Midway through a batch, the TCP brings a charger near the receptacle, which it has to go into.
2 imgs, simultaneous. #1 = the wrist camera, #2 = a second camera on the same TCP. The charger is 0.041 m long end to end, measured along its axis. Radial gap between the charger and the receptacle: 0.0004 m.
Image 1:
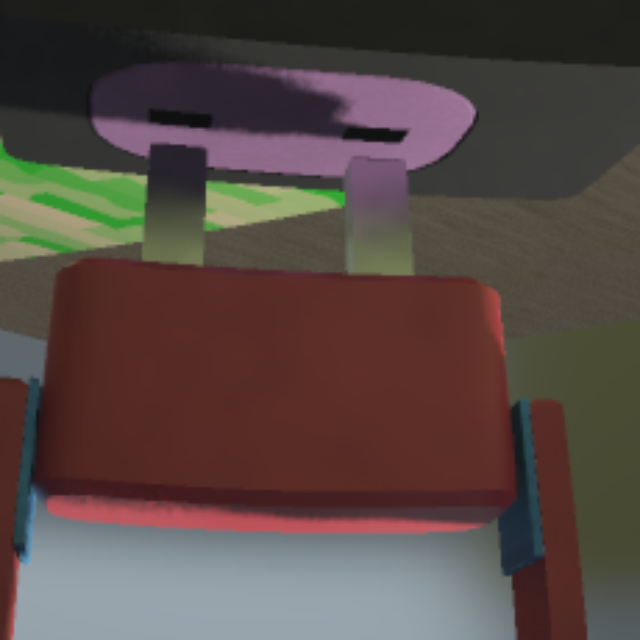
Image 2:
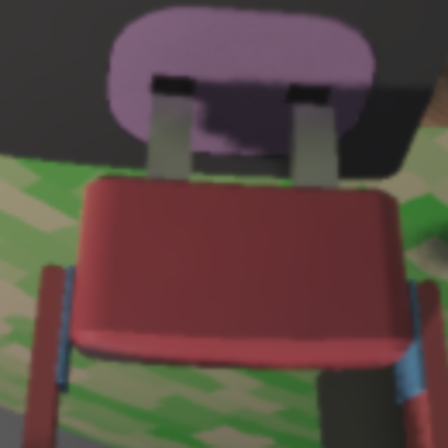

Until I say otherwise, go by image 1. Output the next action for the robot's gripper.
Tilt the charger's back end 11 degrees farther from the camera, pivoting on its leading end. Then slide it straight in.
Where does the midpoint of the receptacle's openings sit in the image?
x=278, y=127
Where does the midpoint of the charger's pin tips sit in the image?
x=277, y=159
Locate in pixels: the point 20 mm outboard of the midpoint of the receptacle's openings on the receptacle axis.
x=271, y=301
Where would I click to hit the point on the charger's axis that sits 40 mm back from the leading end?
x=276, y=511
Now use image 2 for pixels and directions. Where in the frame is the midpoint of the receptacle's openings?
x=241, y=90
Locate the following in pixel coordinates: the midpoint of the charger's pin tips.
x=242, y=105
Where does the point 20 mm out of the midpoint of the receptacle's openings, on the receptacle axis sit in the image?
x=246, y=190
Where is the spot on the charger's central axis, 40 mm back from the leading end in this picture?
x=242, y=354
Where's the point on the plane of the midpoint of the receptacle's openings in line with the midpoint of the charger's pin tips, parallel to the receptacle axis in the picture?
x=241, y=88
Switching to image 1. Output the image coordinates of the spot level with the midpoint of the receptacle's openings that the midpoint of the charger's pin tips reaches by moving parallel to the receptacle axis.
x=278, y=129
